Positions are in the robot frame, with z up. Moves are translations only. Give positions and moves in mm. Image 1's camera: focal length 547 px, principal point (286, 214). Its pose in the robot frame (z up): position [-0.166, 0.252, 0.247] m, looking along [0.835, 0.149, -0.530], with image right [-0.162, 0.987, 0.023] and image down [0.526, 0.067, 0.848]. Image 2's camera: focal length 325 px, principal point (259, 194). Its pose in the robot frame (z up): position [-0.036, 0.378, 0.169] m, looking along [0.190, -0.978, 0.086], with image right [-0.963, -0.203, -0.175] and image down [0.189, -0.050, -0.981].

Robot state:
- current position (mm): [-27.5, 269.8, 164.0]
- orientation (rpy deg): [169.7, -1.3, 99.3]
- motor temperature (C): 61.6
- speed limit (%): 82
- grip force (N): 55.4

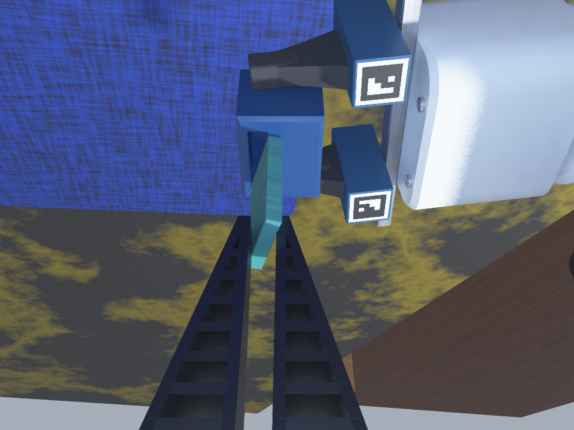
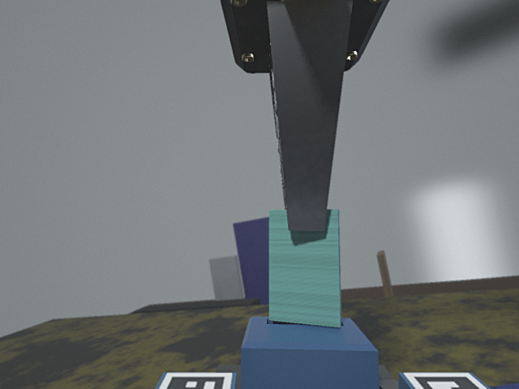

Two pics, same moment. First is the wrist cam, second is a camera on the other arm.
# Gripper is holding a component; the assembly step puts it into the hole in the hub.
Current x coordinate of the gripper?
-27.5 mm
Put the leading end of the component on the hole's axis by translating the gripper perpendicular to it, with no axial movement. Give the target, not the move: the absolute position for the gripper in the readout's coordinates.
[-27.1, 267.3, 163.9]
